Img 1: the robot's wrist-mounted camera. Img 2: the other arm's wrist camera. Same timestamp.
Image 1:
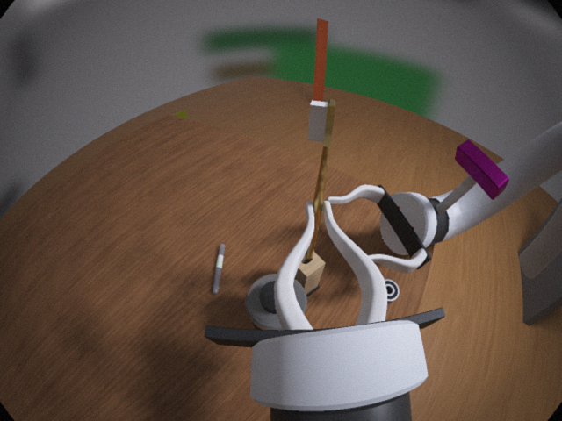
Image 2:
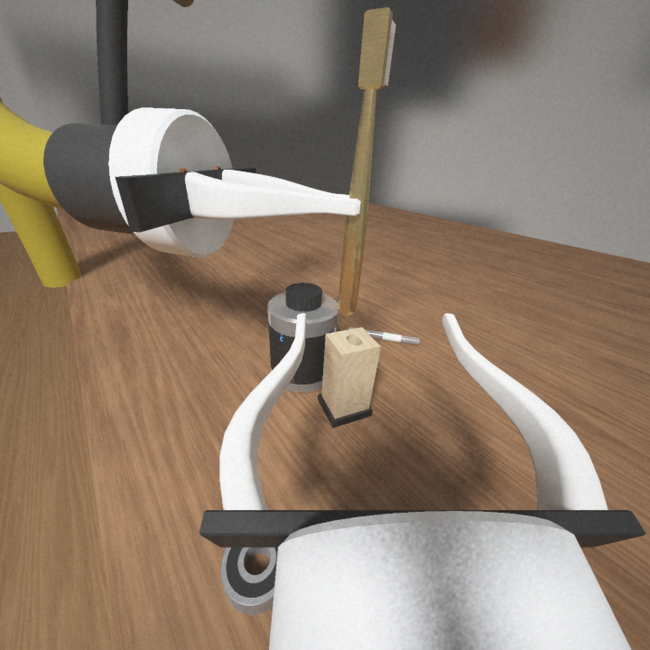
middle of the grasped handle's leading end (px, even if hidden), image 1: [308, 255]
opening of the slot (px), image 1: [306, 259]
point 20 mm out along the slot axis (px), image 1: [308, 248]
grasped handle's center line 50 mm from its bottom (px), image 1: [314, 221]
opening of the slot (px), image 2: [354, 340]
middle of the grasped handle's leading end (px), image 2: [346, 313]
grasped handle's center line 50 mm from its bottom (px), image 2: [354, 238]
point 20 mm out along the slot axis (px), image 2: [357, 315]
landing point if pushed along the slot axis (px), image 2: [343, 337]
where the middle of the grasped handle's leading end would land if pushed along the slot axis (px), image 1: [306, 265]
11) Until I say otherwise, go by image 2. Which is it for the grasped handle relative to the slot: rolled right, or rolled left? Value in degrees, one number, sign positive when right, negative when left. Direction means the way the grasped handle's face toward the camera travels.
39.5
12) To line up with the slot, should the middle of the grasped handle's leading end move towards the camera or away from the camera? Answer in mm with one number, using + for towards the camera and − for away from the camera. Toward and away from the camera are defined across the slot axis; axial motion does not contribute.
1.8
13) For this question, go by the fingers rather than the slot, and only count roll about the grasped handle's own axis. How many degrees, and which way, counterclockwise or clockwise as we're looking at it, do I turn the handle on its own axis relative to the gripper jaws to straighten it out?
13.4 degrees counterclockwise
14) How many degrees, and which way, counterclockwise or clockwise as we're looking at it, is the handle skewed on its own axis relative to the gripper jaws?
13.4 degrees clockwise
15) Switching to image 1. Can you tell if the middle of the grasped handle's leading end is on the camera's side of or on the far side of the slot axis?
camera's side
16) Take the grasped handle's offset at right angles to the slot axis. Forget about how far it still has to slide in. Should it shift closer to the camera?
No
